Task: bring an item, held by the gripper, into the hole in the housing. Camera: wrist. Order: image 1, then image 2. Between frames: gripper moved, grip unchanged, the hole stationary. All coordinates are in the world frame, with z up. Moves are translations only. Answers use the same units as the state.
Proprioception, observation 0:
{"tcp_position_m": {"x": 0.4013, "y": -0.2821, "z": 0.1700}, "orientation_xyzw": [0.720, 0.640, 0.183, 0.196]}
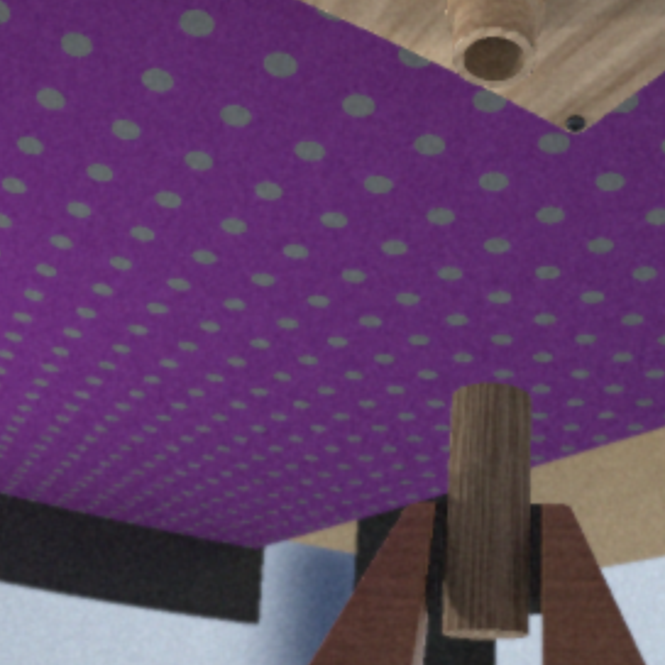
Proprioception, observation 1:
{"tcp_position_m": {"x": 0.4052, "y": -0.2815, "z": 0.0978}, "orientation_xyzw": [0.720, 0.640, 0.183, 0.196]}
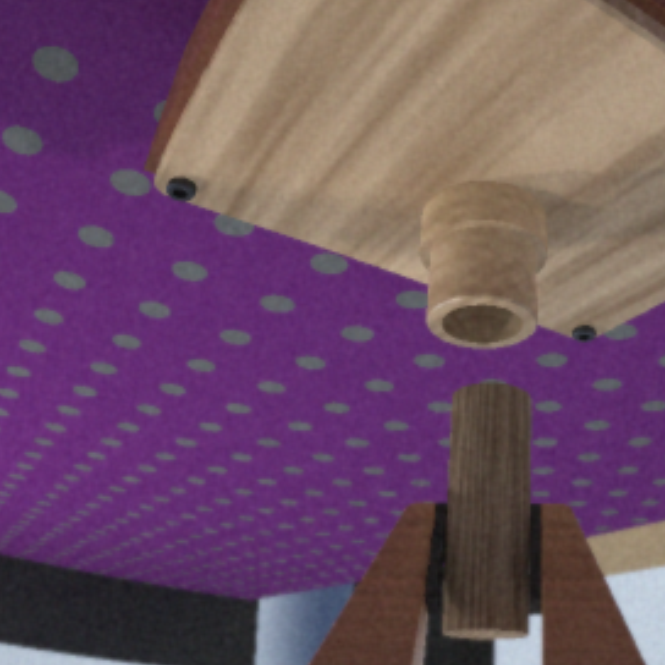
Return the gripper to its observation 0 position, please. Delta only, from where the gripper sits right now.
{"x": -0.0039, "y": -0.0006, "z": 0.0722}

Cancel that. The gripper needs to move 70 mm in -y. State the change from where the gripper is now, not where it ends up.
{"x": 0.0000, "y": -0.0700, "z": 0.0000}
